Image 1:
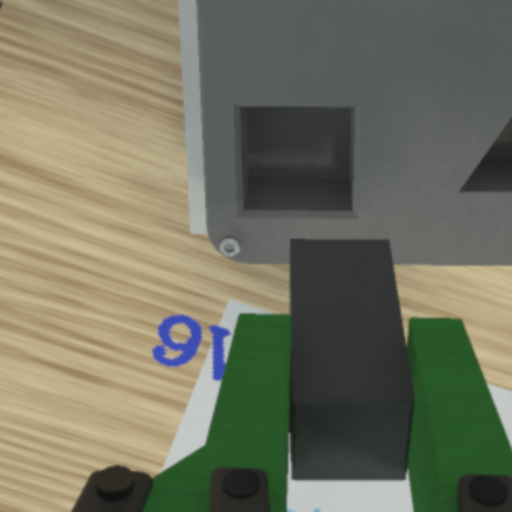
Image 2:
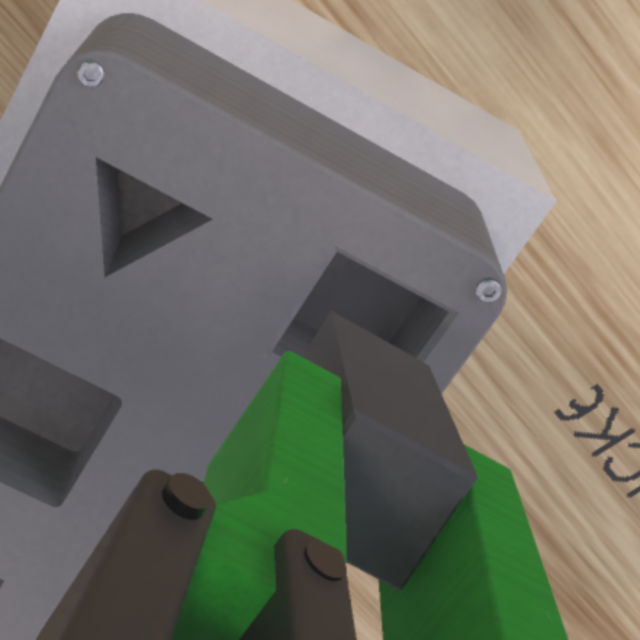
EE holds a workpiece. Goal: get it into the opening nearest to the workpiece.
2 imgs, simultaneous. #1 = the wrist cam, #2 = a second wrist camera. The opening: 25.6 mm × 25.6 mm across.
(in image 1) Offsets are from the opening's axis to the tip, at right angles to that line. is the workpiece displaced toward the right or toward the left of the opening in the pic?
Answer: toward the right

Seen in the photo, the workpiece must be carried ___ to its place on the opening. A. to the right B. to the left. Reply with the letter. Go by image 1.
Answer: B

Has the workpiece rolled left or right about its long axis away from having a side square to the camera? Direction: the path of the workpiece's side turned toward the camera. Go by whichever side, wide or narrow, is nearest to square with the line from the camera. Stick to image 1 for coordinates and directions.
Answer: right

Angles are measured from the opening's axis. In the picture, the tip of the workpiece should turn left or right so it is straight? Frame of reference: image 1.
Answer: right

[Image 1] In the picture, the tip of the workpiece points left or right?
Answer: left

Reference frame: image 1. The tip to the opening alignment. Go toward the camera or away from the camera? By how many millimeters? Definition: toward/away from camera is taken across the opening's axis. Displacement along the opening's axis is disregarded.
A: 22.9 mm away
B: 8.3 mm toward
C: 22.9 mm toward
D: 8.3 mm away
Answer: B

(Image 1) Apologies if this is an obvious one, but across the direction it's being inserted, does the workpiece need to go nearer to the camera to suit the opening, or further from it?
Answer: nearer

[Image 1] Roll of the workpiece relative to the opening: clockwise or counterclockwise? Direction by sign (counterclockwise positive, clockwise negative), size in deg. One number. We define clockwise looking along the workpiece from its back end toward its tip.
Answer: -1

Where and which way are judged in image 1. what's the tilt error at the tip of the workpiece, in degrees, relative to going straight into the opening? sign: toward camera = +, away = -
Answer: +10°
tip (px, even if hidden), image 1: [337, 275]
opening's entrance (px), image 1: [297, 162]
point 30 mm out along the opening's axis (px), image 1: [295, 220]
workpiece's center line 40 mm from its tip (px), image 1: [350, 439]
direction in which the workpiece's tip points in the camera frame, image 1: [0.00, -0.53, 0.85]
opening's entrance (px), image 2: [359, 335]
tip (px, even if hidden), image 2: [350, 383]
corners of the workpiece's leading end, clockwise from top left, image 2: [332, 314], [422, 365], [367, 450], [277, 401]
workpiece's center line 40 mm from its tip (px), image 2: [377, 501]
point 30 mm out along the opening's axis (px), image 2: [365, 419]
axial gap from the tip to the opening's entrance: 37.0 mm
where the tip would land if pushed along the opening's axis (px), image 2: [345, 283]
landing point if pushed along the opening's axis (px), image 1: [333, 195]
